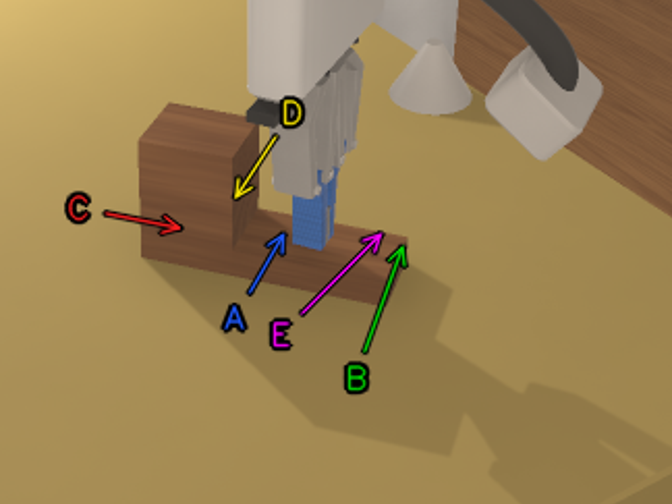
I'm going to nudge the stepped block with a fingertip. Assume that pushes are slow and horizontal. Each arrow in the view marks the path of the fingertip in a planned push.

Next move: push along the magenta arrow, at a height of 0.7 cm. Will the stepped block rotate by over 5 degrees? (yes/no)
yes
